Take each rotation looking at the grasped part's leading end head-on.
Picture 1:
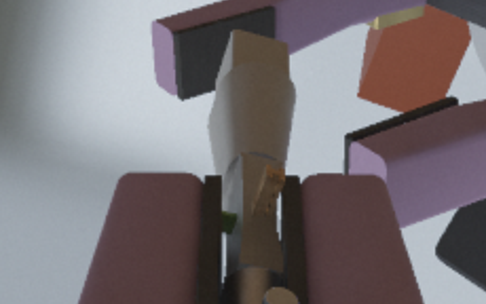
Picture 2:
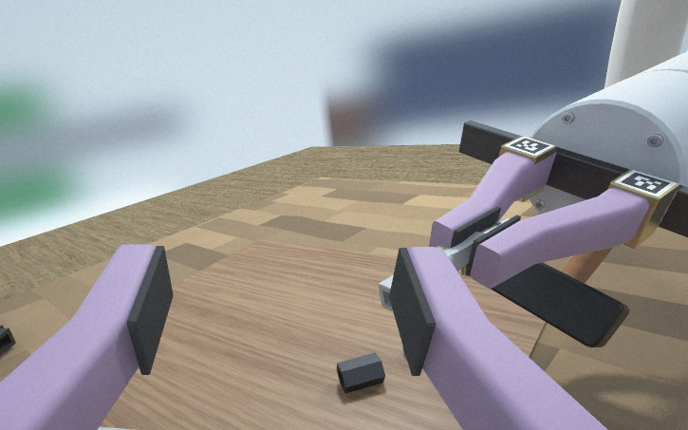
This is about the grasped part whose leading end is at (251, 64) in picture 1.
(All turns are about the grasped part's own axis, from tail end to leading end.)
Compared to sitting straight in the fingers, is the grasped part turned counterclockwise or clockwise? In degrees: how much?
16.2° counterclockwise
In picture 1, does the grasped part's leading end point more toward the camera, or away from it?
Away
